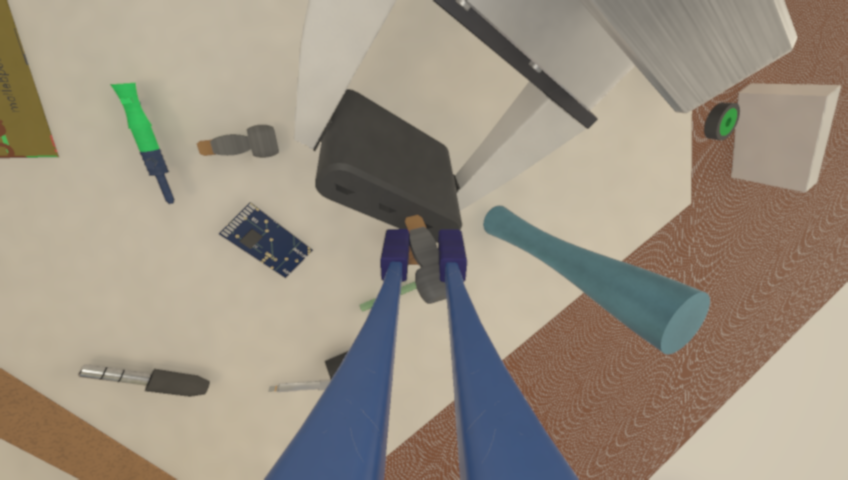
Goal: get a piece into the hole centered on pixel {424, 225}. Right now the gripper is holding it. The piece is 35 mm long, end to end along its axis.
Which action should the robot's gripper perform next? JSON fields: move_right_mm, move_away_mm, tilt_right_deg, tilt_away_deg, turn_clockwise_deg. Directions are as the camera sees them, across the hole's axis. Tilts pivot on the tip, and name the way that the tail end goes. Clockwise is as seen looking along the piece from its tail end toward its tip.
{"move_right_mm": 4.6, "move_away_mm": 6.7, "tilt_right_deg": -15, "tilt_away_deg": -15, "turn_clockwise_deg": 30}
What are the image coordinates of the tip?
[411, 217]
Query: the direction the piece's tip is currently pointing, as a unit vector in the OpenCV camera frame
[-0.34, -0.86, 0.37]
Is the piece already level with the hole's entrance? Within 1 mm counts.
yes
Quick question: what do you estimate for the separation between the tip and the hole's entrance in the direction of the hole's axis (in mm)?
0.7 mm
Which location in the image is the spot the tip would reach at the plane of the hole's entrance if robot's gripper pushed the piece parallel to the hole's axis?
[411, 215]
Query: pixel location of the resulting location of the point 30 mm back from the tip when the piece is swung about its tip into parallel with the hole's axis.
[416, 282]
